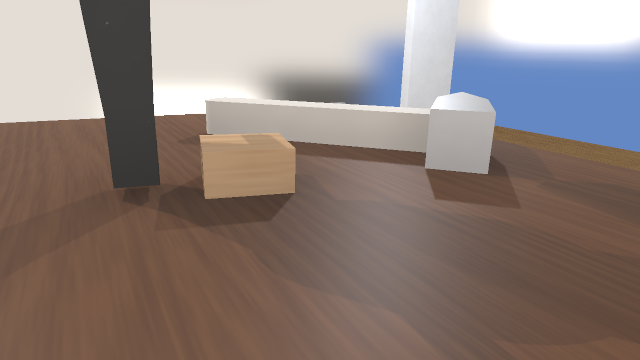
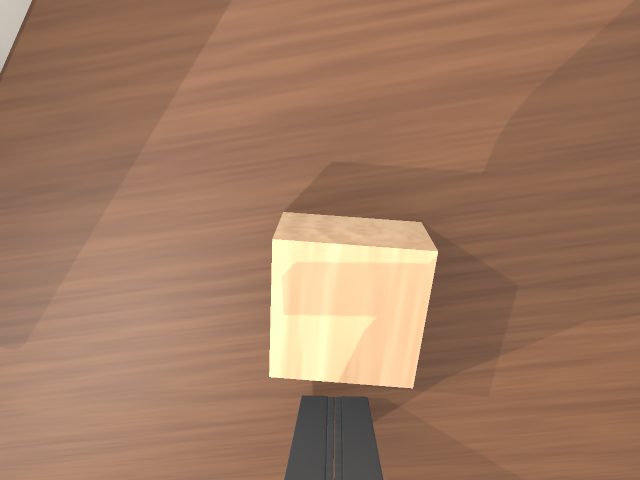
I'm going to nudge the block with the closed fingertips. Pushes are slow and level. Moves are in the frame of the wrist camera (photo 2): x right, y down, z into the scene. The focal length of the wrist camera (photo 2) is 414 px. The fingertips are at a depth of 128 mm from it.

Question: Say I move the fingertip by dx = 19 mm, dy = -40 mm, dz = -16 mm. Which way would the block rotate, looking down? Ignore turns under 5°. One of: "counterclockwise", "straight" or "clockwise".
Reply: counterclockwise

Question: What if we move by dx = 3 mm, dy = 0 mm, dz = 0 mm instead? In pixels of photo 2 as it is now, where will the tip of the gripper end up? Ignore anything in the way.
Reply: (344, 418)
